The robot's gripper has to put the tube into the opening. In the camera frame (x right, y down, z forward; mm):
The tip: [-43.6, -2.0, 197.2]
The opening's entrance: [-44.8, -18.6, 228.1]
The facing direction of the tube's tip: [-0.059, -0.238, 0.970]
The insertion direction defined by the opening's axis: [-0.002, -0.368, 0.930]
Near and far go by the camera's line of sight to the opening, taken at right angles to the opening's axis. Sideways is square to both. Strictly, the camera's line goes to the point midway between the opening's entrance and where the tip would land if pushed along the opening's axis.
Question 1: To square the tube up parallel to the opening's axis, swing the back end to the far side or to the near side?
far side

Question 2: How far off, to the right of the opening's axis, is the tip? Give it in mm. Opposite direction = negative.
3

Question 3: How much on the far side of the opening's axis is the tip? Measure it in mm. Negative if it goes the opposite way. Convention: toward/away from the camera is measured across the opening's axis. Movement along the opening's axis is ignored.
3
